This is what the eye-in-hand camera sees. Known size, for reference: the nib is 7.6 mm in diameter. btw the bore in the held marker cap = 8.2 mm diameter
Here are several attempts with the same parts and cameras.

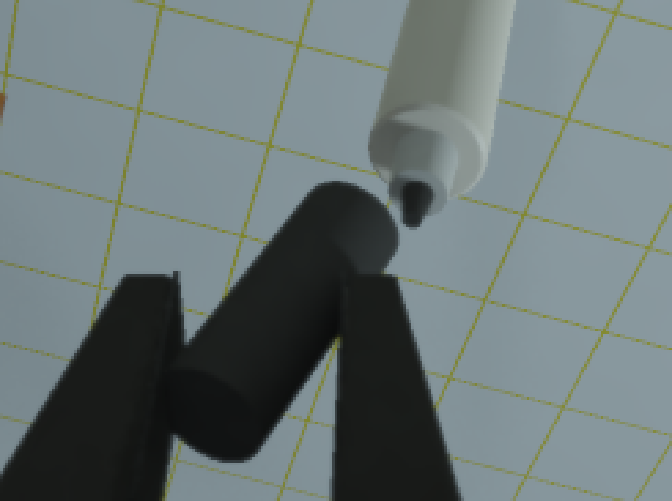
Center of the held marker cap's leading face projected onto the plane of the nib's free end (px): x=354, y=214

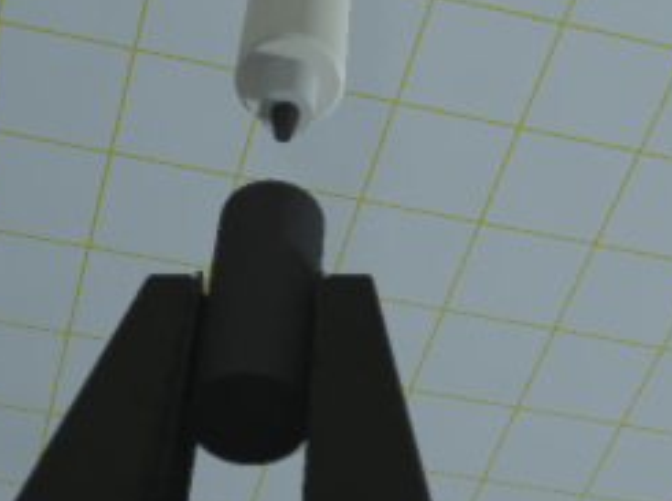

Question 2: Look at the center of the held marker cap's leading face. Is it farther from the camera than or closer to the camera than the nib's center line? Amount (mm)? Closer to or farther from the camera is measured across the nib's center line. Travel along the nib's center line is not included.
0.0 mm
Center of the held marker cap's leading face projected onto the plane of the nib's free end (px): x=282, y=135

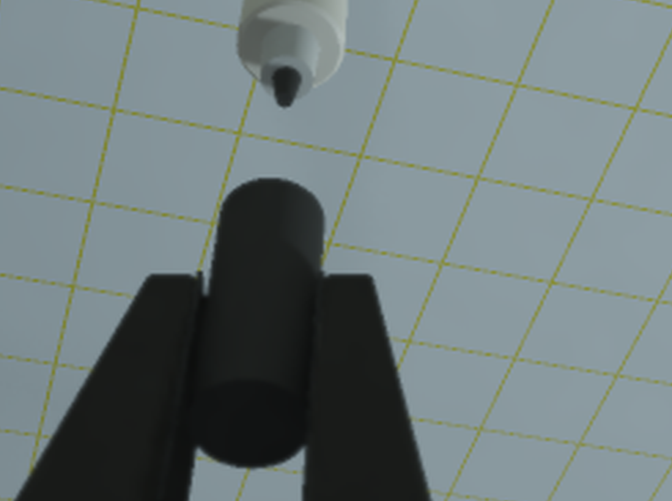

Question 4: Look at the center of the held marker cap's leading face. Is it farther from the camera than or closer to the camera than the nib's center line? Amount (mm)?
Closer, 0.1 mm
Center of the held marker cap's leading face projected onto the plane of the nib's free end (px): x=285, y=99

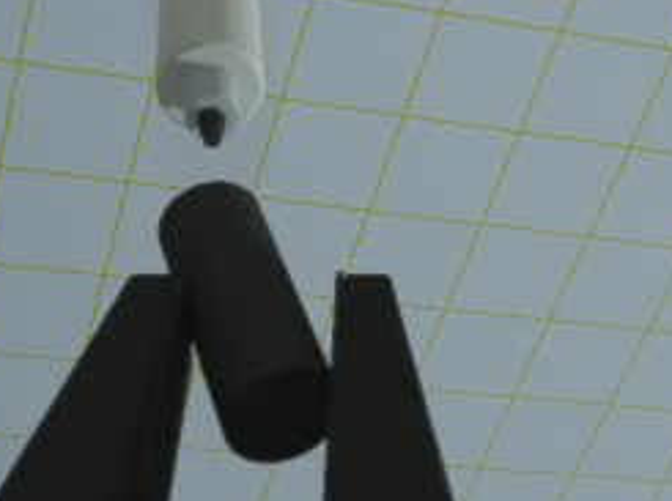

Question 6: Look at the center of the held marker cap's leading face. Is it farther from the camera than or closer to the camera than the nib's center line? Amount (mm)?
Closer, 4.1 mm
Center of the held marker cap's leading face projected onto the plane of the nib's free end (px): x=206, y=113

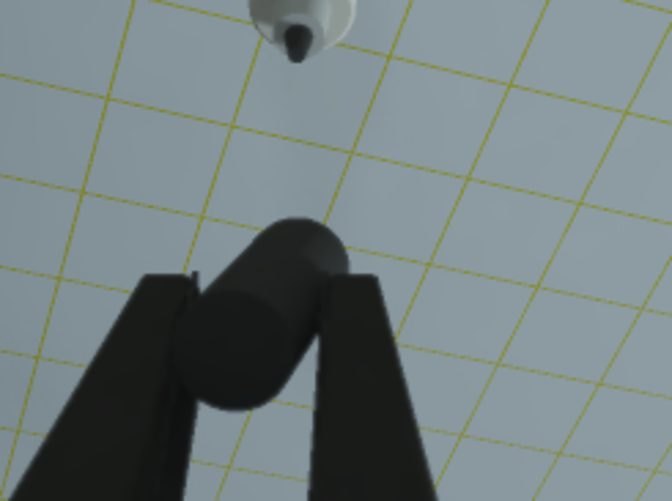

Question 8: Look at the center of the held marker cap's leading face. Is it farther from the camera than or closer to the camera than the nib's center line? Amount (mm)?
Farther, 10.5 mm
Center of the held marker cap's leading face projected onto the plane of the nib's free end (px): x=311, y=126

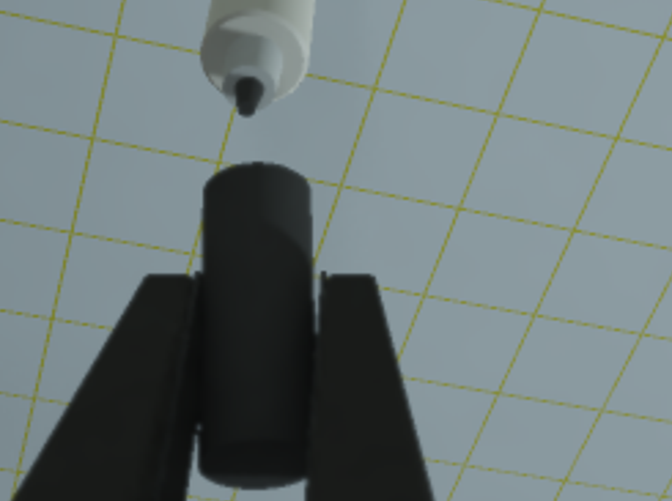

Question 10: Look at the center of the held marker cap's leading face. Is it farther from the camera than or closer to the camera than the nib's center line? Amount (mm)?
Closer, 5.1 mm
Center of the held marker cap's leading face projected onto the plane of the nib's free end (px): x=272, y=77
